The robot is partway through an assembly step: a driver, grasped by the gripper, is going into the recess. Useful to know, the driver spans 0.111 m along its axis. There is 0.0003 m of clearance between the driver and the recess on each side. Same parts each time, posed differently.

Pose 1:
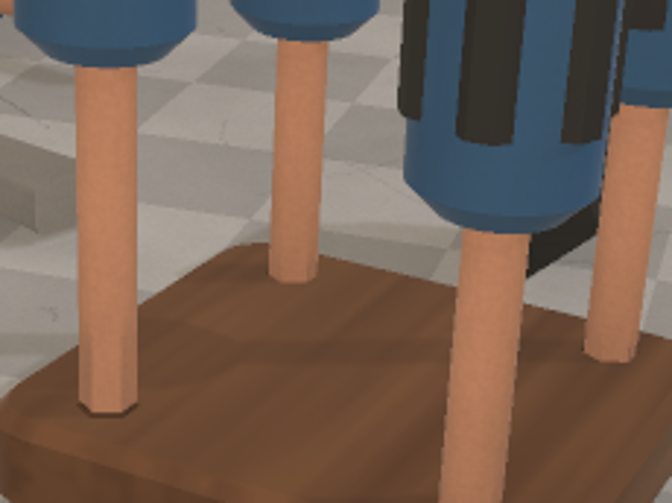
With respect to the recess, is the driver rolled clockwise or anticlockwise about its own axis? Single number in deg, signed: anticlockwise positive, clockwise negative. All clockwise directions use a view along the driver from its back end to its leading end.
0.0
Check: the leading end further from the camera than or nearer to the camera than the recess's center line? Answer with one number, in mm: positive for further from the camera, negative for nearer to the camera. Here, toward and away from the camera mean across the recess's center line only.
0
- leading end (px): [108, 403]

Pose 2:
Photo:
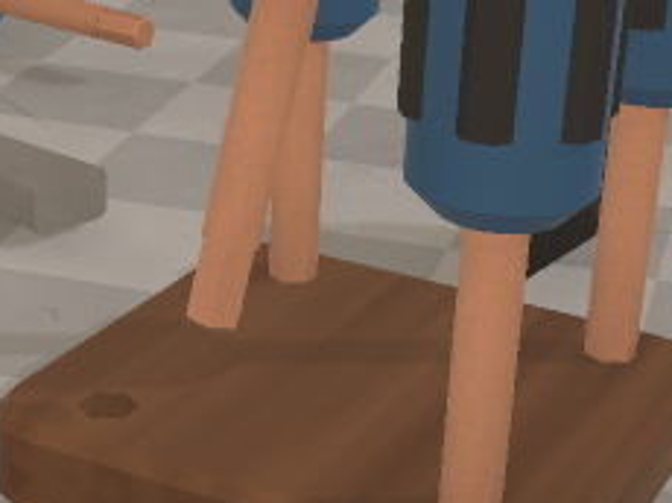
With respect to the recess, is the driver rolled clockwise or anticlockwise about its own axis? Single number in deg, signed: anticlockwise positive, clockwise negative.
21.4
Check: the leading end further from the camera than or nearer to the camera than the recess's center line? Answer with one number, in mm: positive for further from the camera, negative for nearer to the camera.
-2
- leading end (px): [212, 319]

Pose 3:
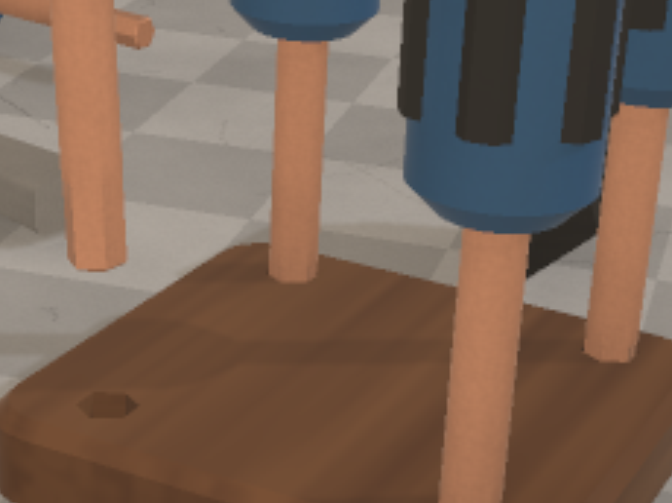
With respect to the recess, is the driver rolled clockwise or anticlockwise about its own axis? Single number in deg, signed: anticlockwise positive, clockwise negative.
-9.8
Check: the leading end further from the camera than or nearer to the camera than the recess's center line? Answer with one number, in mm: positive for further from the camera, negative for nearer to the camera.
-3
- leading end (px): [97, 263]
